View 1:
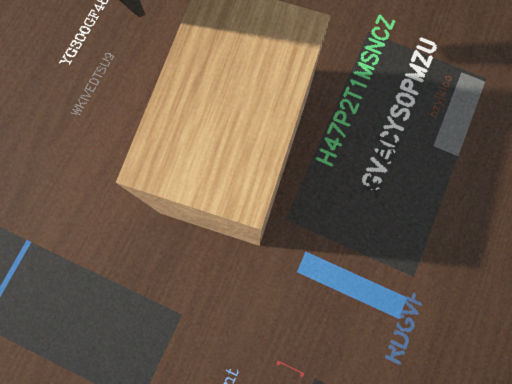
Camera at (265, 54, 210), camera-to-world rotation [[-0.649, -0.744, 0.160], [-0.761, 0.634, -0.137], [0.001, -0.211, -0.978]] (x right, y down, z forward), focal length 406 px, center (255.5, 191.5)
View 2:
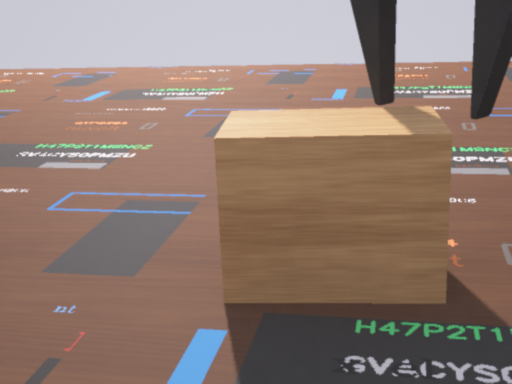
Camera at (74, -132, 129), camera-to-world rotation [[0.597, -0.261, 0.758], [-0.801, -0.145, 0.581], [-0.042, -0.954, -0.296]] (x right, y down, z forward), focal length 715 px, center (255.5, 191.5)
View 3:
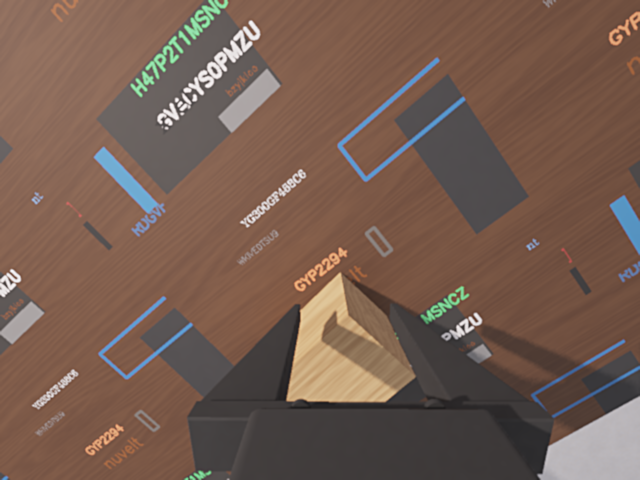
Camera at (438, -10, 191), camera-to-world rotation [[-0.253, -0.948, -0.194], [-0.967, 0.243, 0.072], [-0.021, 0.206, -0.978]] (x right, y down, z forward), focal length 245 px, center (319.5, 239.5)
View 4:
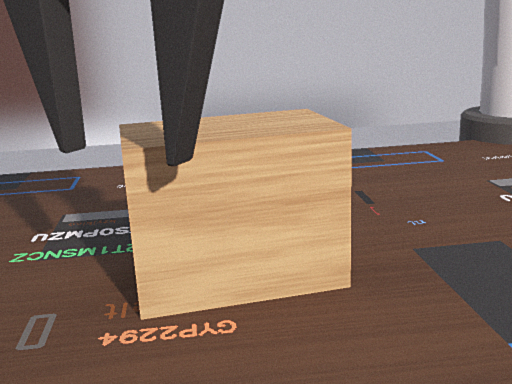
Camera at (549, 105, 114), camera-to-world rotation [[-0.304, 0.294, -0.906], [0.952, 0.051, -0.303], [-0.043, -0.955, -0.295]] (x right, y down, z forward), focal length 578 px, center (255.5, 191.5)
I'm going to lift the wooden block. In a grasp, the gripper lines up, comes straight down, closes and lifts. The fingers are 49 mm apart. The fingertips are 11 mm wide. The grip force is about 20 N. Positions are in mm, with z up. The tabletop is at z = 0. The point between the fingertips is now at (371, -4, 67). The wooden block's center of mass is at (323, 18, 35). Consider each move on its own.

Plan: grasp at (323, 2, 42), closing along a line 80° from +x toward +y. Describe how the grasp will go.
A finger hits the wooden block on the way in.

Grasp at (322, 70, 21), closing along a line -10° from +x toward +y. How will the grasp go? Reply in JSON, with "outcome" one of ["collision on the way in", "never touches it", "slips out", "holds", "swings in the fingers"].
{"outcome": "slips out"}

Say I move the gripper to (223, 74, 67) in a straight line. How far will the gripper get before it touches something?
About 16 mm

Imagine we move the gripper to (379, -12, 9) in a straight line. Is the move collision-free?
Yes

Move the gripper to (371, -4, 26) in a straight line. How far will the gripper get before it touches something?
All the way
